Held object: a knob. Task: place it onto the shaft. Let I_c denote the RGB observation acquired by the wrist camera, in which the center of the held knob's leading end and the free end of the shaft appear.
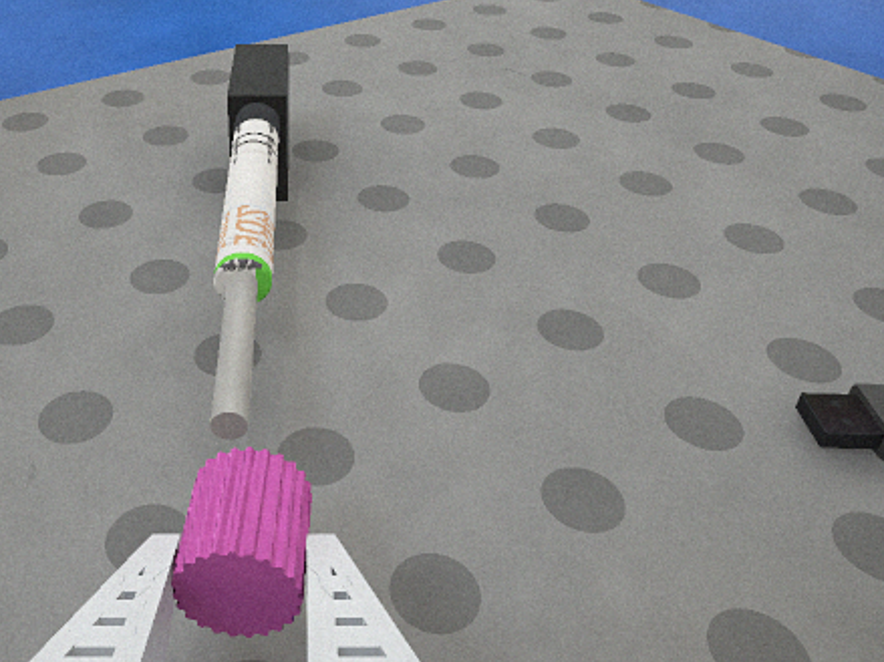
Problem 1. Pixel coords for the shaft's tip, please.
x=229, y=426

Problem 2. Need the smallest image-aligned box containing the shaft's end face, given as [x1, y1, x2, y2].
[210, 412, 248, 439]

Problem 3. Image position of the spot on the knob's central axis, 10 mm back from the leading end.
x=245, y=542

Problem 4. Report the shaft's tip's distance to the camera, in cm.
15.7 cm

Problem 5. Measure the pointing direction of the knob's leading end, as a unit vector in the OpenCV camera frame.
[0.08, -0.51, 0.86]

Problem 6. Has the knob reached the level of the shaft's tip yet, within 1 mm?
No

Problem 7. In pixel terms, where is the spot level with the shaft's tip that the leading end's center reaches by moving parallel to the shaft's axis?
x=257, y=414

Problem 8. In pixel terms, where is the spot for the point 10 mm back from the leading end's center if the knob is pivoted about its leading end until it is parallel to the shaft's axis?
x=250, y=543

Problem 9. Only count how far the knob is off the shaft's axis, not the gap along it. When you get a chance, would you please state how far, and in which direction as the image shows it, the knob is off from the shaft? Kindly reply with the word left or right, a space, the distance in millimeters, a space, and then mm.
right 5 mm

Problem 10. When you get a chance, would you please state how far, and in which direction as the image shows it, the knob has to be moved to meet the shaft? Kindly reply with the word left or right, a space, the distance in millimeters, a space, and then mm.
left 5 mm

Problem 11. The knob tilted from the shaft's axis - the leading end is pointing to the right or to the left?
Right

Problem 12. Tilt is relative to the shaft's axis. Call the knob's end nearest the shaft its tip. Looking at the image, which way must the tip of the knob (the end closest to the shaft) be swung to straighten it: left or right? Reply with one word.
left

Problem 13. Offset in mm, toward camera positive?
3 mm
